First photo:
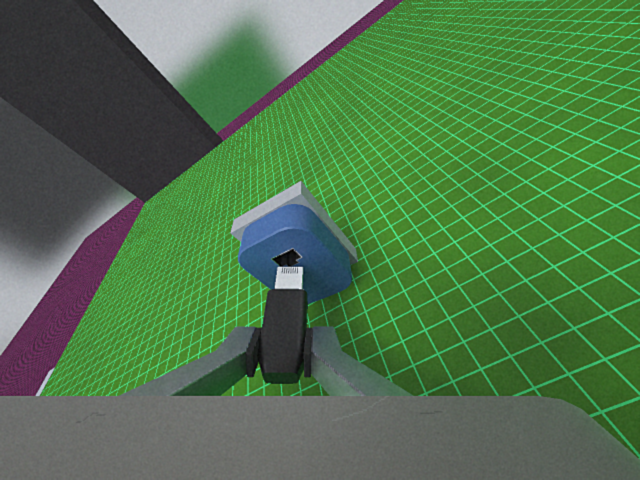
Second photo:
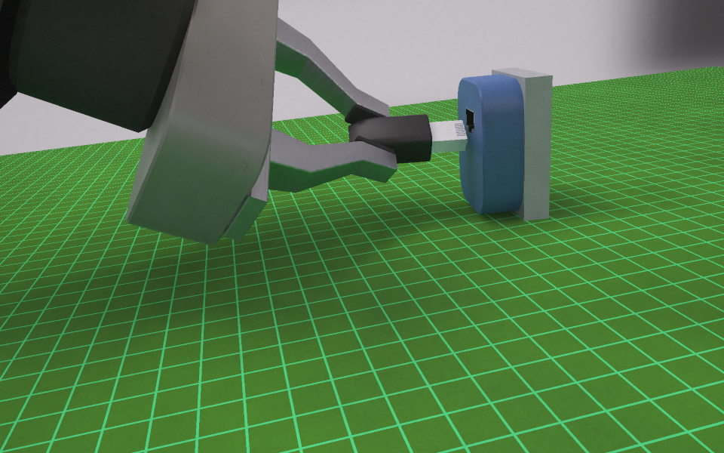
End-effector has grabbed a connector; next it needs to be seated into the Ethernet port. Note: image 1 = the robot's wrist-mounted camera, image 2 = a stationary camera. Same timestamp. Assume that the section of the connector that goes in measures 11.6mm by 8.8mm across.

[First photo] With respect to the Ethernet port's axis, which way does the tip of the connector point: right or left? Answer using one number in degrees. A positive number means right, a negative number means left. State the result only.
3

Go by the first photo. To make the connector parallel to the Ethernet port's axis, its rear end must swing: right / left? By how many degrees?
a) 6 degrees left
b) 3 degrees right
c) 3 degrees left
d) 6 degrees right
b

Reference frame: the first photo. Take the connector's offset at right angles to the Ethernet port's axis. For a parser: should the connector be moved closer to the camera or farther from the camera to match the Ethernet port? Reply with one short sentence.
It should be moved closer to the camera.

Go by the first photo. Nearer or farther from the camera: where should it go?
nearer

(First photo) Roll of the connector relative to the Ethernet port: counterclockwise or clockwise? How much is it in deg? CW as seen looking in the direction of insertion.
32 degrees clockwise

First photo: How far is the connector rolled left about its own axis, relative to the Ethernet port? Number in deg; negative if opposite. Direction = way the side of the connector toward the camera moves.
-32

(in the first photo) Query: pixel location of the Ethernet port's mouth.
[286, 258]

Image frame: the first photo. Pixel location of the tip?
[290, 271]

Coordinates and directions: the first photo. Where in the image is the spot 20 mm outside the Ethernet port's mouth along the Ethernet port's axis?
[284, 294]

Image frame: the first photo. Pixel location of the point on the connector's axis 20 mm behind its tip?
[287, 307]

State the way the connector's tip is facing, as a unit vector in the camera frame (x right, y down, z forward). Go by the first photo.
[0.00, -0.69, 0.72]

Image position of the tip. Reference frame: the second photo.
[464, 135]

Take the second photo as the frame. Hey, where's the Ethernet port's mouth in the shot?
[470, 119]

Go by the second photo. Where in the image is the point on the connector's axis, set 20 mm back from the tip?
[417, 138]

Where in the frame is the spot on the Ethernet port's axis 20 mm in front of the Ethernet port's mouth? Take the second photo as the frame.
[421, 123]

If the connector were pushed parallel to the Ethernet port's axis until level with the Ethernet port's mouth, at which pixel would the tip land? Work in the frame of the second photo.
[468, 134]

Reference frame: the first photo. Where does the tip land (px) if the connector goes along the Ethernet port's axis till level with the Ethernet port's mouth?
[290, 268]
